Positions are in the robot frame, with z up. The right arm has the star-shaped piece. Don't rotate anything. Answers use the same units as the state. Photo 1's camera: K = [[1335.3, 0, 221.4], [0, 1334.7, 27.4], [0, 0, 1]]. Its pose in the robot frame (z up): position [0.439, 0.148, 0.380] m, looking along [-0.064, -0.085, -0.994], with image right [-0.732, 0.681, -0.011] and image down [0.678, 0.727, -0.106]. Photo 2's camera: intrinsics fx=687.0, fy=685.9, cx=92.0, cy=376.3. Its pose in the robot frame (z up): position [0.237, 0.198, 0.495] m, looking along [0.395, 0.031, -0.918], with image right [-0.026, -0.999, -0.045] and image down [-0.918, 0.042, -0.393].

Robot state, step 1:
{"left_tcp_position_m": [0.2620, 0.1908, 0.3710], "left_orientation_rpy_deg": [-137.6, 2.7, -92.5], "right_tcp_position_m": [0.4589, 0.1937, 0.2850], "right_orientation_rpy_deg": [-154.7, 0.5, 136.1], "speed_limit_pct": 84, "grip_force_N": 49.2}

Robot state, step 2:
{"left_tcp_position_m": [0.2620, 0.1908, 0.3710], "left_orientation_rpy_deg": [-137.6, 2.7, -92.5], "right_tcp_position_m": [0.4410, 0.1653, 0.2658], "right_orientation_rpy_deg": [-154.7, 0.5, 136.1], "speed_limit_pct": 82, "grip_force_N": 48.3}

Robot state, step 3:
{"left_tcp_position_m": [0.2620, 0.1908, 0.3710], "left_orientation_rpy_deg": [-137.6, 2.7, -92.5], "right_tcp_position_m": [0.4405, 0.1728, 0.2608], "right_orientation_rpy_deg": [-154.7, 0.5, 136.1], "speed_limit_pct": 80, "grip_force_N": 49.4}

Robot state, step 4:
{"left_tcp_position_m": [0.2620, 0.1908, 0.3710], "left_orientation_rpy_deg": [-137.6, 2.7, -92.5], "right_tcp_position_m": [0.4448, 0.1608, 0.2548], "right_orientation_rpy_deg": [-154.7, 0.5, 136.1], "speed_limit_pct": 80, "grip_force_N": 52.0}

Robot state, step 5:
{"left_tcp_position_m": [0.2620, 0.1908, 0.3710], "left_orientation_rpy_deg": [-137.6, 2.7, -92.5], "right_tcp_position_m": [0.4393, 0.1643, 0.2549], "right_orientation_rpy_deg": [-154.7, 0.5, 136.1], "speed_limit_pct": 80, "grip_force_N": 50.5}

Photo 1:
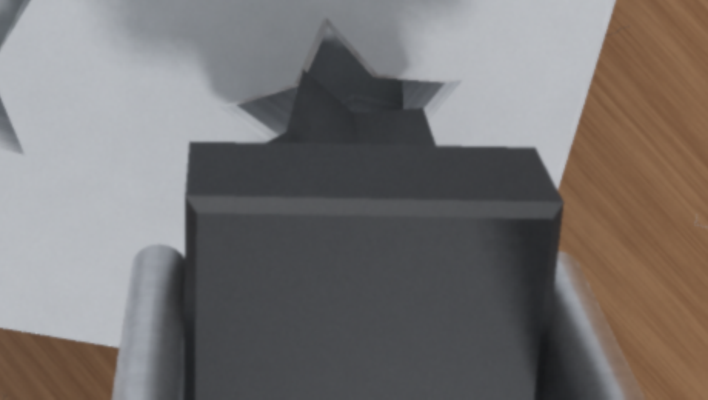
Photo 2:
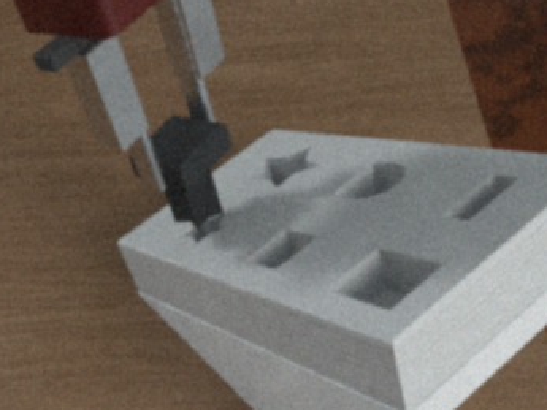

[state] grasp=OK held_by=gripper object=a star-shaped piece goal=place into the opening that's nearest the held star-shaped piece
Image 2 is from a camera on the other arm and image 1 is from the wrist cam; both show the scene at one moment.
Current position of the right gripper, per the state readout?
[0.4393, 0.1643, 0.2549]

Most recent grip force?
50.5 N
